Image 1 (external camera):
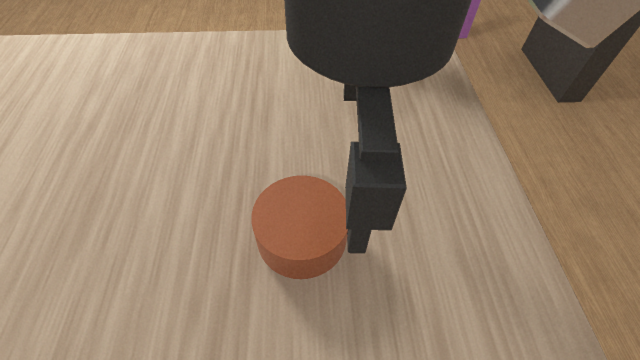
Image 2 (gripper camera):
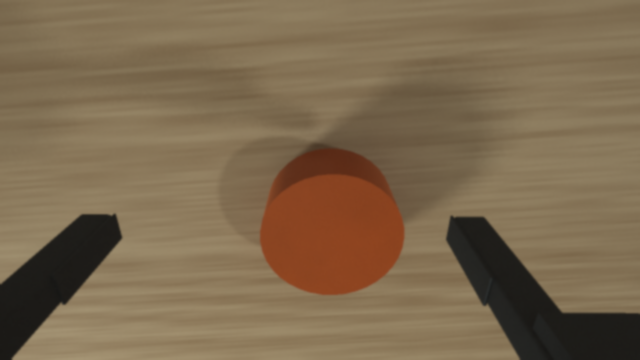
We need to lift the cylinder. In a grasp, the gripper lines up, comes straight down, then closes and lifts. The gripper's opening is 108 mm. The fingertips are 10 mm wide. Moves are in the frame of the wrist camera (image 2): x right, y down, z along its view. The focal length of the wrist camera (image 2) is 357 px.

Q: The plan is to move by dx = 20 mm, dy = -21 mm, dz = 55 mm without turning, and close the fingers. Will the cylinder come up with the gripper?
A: No

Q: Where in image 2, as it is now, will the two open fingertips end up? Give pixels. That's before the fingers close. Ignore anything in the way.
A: (225, 167) and (449, 168)

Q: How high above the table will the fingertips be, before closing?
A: 14 mm
